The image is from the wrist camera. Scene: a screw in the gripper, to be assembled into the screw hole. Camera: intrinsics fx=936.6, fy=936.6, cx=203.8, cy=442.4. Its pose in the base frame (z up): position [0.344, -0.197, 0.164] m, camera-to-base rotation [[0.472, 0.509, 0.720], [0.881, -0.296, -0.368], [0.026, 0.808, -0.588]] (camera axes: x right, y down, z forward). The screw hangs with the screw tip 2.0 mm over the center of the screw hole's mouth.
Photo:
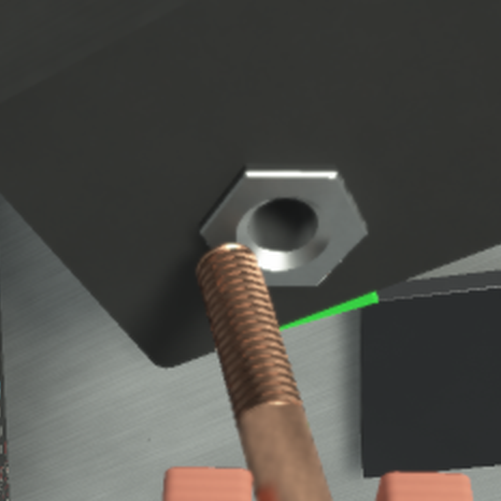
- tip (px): (226, 265)
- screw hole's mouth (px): (283, 234)
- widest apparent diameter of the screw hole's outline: 71 px
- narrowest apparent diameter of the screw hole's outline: 54 px
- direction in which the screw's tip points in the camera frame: [-0.19, -0.82, 0.54]
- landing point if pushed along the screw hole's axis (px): (225, 256)
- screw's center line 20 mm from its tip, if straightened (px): (231, 362)
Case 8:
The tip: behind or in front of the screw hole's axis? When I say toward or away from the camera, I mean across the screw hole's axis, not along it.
behind
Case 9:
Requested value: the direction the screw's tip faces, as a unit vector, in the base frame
[-0.12, -0.13, -0.98]
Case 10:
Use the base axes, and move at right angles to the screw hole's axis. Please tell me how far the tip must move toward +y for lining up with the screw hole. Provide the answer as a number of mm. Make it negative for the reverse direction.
9.8
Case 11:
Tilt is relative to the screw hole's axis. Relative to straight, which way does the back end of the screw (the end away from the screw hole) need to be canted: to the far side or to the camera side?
Camera side
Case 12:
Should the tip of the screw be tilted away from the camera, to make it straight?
Yes
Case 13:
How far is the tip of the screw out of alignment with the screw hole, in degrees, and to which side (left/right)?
9 degrees, left
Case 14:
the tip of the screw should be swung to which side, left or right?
right
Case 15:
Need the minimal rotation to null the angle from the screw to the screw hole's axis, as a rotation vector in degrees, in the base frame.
[7, -7, 0]
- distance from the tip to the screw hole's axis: 9.8 mm
